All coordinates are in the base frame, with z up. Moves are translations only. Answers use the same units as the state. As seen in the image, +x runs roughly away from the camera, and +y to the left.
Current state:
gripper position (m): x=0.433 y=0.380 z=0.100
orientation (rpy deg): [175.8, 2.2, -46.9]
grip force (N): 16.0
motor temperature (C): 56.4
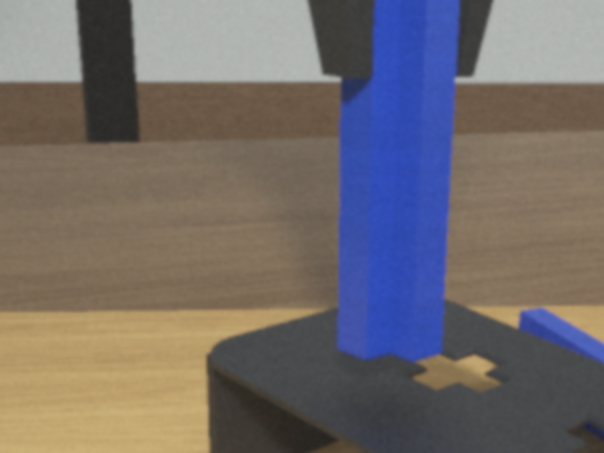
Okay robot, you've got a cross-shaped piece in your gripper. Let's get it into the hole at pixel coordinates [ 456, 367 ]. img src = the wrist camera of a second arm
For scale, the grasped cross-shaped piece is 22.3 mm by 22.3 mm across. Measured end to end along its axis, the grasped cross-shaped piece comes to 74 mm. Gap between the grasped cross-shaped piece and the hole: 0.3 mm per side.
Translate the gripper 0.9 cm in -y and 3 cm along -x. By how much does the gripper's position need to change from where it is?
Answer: x=-0.030 y=-0.009 z=0.000

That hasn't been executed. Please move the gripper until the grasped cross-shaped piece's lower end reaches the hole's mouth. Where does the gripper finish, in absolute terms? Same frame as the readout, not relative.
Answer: x=0.443 y=0.364 z=0.091
